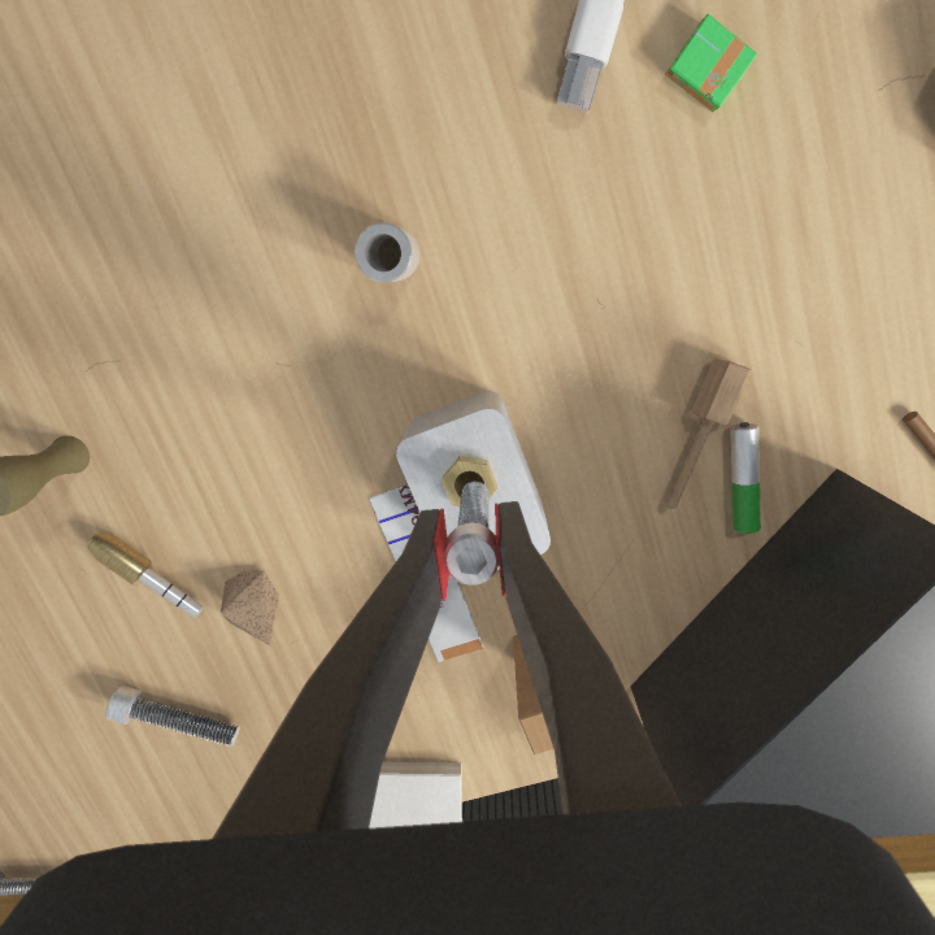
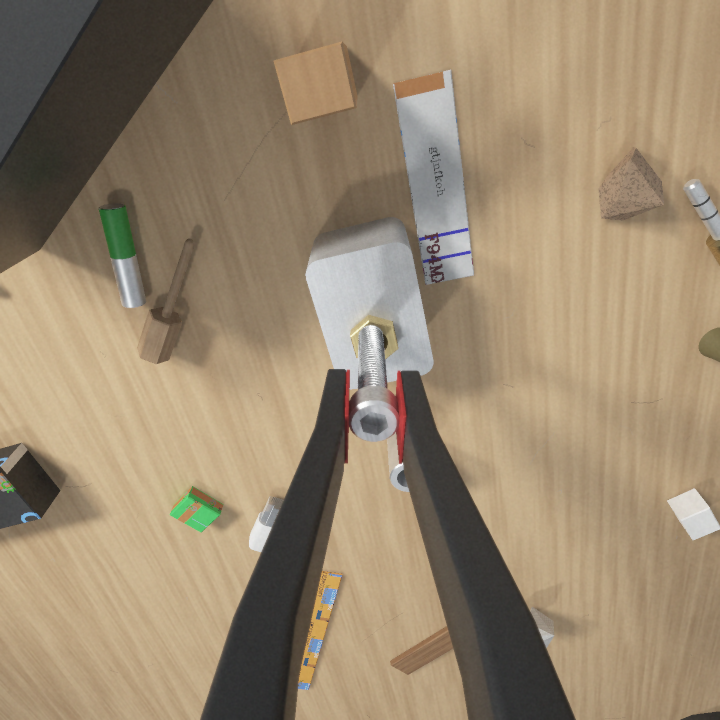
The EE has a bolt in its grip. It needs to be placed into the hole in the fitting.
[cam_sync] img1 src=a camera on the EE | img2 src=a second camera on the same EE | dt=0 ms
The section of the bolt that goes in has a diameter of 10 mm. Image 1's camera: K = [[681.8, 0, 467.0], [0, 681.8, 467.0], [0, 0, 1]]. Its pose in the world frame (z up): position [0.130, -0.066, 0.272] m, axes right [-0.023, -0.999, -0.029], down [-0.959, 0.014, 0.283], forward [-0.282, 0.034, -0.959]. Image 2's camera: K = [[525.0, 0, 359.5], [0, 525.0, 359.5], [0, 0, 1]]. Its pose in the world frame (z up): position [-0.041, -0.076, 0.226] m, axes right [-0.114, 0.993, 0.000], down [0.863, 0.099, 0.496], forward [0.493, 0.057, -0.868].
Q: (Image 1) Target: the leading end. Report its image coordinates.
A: (475, 493)

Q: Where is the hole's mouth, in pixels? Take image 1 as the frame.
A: (469, 485)

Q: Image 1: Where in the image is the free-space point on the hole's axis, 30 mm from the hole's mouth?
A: (467, 515)

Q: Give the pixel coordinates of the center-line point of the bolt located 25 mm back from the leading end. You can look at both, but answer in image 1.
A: (473, 518)

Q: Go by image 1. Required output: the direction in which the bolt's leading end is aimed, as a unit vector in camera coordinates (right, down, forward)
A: [0.03, -0.28, 0.96]

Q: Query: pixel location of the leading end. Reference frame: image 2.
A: (370, 335)

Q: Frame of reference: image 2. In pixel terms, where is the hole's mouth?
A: (374, 343)

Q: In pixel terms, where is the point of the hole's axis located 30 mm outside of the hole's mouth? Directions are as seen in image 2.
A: (376, 383)

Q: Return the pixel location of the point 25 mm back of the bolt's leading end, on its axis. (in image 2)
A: (371, 368)

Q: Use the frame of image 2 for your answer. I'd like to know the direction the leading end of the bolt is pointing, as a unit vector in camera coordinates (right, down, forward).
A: [0.00, -0.50, 0.87]

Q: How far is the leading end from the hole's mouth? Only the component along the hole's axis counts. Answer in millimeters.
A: 0.2 mm

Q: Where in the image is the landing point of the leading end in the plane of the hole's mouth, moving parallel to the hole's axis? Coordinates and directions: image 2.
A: (370, 335)

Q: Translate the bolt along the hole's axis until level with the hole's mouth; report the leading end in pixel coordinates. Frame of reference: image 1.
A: (475, 493)

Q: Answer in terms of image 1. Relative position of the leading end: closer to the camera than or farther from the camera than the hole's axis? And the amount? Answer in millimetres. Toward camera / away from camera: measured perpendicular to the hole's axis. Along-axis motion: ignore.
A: 3.0 mm farther

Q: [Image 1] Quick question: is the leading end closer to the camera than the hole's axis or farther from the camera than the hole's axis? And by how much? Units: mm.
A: 3.0 mm farther

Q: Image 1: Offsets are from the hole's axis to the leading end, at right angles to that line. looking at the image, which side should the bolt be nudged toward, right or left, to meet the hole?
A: left
